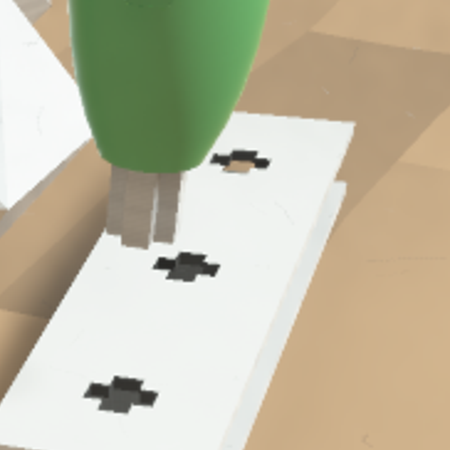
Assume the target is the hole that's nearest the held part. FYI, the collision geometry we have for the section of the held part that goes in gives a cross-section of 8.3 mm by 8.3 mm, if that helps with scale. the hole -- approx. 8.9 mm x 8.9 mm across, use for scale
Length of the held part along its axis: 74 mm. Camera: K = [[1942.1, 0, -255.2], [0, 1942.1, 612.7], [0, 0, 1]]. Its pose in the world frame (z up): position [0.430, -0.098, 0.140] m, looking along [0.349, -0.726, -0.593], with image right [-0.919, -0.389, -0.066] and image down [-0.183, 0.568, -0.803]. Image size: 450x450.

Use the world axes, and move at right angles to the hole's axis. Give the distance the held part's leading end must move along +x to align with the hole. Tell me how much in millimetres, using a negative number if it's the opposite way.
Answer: 2
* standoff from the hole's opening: 23 mm
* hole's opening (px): [121, 394]
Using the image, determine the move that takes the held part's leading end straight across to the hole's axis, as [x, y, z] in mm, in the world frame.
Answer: [1.5, -0.1, 0.0]
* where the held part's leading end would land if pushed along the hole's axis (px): [132, 396]
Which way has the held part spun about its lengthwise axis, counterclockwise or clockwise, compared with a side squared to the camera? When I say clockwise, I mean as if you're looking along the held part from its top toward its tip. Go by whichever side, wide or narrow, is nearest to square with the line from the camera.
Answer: clockwise
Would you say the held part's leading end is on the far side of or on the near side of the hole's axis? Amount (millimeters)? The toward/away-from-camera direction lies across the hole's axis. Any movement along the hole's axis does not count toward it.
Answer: 0 mm
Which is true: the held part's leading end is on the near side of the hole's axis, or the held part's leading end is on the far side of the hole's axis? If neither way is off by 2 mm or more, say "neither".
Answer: neither
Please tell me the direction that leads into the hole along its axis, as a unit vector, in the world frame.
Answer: [0.00, 0.00, -1.00]
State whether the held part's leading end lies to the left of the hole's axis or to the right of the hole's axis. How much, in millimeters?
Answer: right, 1 mm
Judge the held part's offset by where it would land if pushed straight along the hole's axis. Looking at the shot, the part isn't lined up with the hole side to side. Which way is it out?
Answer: Right
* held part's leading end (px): [142, 233]
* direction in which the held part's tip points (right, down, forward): [0.03, 0.79, 0.61]
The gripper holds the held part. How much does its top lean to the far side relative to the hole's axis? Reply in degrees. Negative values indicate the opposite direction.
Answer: -1
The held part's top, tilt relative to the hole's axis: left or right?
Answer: right
